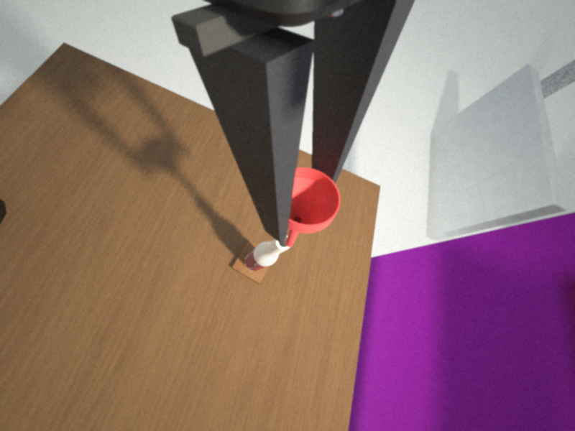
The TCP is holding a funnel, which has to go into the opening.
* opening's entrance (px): (283, 242)
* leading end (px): (289, 243)
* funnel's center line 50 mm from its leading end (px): (297, 219)
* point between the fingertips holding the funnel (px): (299, 213)
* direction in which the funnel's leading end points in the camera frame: [-0.12, 0.47, 0.88]
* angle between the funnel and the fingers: 10°
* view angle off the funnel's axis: 22°
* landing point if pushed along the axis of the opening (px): (288, 244)
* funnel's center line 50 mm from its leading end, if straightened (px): (310, 231)

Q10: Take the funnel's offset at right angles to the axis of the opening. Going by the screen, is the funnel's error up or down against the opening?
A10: The error is down on the screen.

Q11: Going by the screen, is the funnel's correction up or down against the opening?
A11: The correction is up on the screen.

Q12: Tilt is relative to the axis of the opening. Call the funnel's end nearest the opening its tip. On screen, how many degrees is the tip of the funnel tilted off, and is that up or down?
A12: 10°, down

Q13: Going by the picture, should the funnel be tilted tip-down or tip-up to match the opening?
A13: tip-up

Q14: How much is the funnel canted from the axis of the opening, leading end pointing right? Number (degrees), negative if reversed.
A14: 11
